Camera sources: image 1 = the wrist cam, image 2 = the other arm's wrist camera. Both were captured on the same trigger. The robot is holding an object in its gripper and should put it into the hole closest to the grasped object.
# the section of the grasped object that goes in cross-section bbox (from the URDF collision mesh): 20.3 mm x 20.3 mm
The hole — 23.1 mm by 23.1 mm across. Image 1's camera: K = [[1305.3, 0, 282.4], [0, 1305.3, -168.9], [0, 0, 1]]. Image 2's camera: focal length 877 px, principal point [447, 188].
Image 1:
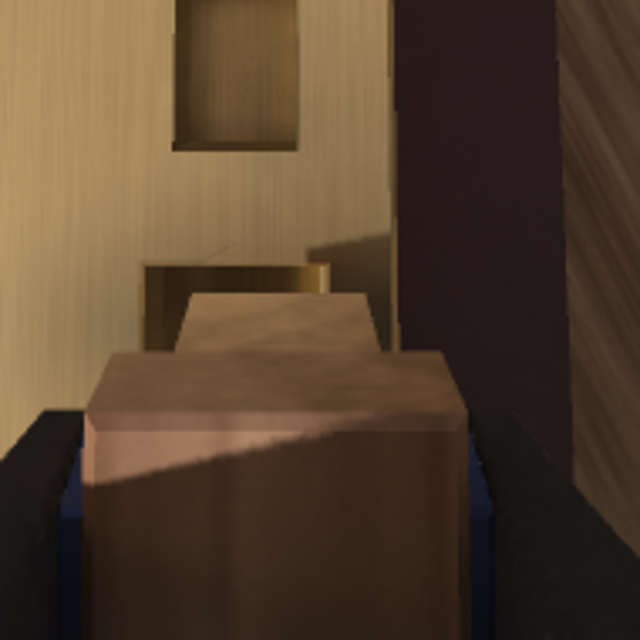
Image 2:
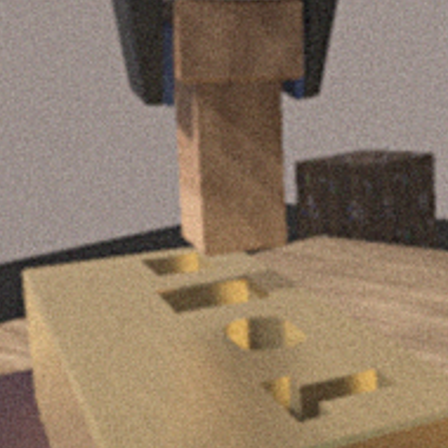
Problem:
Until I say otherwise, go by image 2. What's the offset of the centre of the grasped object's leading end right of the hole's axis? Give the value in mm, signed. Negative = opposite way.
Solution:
5.4
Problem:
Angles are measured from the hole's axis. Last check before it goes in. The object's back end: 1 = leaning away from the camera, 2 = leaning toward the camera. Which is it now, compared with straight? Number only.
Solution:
2
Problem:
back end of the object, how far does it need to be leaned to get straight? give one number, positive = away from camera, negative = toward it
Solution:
+3.6°
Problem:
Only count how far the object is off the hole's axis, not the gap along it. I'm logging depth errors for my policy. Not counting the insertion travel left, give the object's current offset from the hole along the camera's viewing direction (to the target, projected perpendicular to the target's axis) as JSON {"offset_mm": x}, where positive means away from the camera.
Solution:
{"offset_mm": 1.9}
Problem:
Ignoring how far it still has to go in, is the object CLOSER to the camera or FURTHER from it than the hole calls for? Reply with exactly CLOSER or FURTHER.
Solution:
FURTHER
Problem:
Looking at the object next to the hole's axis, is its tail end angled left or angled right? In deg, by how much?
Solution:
Right, 1.2°
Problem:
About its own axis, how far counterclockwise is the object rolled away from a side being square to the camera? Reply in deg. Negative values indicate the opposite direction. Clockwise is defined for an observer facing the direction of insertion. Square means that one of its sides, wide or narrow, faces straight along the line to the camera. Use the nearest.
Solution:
16.1
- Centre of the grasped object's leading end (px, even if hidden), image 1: [278, 380]
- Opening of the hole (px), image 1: [233, 362]
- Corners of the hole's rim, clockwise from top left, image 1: [144, 267], [324, 267], [325, 461], [140, 460]
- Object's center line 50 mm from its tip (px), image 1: [276, 563]
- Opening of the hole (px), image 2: [214, 293]
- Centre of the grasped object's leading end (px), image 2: [233, 242]
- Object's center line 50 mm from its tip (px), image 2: [224, 40]
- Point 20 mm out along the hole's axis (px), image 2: [209, 214]
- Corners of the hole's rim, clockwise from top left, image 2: [157, 290], [246, 276], [275, 295], [178, 312]
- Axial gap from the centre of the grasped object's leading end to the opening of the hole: 12.1 mm
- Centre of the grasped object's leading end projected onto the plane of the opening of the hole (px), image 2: [237, 289]
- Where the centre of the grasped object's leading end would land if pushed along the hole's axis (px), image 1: [279, 359]
